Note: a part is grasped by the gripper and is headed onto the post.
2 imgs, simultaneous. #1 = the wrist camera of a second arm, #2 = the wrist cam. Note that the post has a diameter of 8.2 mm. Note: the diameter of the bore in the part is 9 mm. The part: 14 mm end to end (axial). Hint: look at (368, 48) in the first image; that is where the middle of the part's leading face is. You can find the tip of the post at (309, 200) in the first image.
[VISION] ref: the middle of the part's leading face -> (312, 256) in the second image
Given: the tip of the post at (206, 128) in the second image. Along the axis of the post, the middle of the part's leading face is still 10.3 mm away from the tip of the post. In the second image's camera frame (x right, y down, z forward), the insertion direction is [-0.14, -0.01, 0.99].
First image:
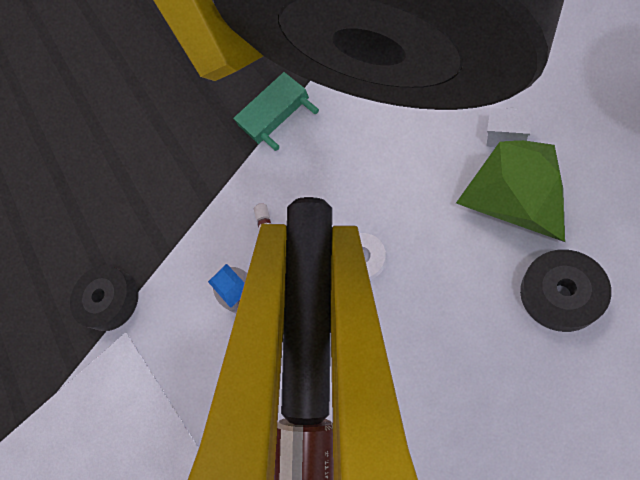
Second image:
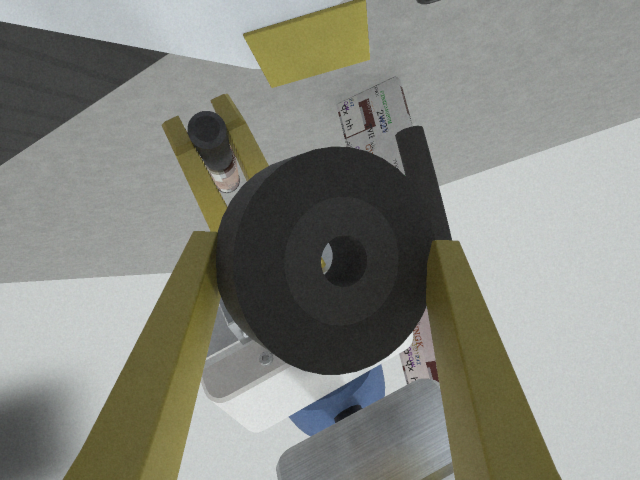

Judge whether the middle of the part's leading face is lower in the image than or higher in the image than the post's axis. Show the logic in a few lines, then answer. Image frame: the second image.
Leading end at (312, 256), post at (206, 128)
Gap along the axis ≈ 10.3 mm
Pushed straight on, it lands at (306, 254)
Its miss has a component of 124.8 px down in the image
Scale that way ≈ 4.67 px/mm
Offset = 124.8 / 4.67 = 26.7 mm
=> Lower
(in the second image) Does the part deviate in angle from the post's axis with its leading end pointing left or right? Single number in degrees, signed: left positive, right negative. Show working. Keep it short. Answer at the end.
Leading end at (312, 256)
10 mm back along its center line: (335, 259)
If it were straight, that would be at (319, 259)
The difference has a component of 16.0 px right
At about 5.56 px/mm, that's 16.0 / 5.56 = 2.9 mm
Its back end leans asin(2.9 / 10) = 17° that way, so its leading end points left
=> +17
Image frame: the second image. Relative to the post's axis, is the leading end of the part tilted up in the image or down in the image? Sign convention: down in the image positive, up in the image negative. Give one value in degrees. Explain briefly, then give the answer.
Leading end at (312, 256)
10 mm back along its center line: (335, 259)
If it were straight, that would be at (319, 259)
The difference has a component of 1.0 px down in the image
At about 5.62 px/mm, that's 1.0 / 5.62 = 0.2 mm
Its back end leans asin(0.2 / 10) = 1° that way, so its leading end points up in the image
=> -1
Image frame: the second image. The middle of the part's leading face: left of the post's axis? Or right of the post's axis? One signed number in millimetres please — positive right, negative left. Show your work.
Leading end at (312, 256), post at (206, 128)
Gap along the axis ≈ 10.3 mm
Pushed straight on, it lands at (306, 254)
Its miss has a component of 99.5 px right
Scale that way ≈ 4.7 px/mm
Offset = 99.5 / 4.7 = 21.2 mm
=> +21.2
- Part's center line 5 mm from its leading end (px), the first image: (379, 7)
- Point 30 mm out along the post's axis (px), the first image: (313, 48)
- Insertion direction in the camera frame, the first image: [-0.02, 0.99, -0.16]
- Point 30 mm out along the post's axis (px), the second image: (189, 85)
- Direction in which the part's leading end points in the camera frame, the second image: [-0.42, -0.03, 0.91]
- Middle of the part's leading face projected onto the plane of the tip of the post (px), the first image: (368, 131)
